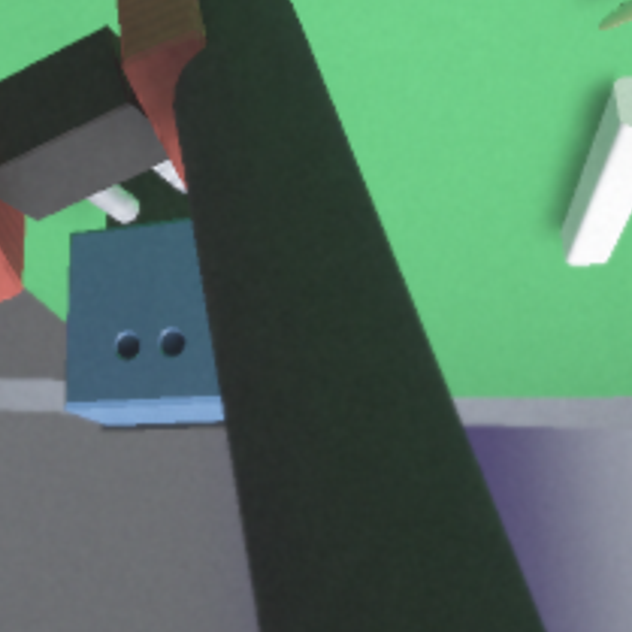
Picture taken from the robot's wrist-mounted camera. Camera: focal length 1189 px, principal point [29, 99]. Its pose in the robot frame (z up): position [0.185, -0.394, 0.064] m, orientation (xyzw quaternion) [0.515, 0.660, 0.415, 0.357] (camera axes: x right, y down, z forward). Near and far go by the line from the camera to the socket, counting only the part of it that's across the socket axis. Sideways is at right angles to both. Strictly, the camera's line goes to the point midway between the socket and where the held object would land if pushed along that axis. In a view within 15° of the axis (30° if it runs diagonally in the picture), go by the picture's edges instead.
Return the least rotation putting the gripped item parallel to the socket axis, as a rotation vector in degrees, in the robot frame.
[0, 0, 0]
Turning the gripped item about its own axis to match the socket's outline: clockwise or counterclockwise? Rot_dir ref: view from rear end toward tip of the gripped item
clockwise
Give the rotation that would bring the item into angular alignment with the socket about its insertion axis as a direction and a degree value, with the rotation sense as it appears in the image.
clockwise 18 deg
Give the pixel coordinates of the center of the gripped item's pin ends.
[157, 194]
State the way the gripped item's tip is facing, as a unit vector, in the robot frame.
[0.75, 0.67, 0.00]
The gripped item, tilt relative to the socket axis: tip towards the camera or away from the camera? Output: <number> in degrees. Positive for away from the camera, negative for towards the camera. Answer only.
0
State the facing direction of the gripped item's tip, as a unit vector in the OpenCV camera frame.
[0.49, 0.37, 0.79]
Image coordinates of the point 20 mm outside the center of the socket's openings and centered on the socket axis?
[95, 317]
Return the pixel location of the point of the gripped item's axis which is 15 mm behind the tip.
[97, 148]
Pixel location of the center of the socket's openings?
[149, 344]
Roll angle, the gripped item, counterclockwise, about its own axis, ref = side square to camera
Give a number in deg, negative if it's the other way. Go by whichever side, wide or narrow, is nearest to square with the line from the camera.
-32
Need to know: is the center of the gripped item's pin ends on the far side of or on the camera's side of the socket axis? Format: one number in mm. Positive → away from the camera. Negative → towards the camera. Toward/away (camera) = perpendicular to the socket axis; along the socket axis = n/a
-24.8
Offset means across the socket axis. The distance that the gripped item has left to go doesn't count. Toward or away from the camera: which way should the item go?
Away from the camera
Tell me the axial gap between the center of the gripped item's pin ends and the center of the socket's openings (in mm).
65.6
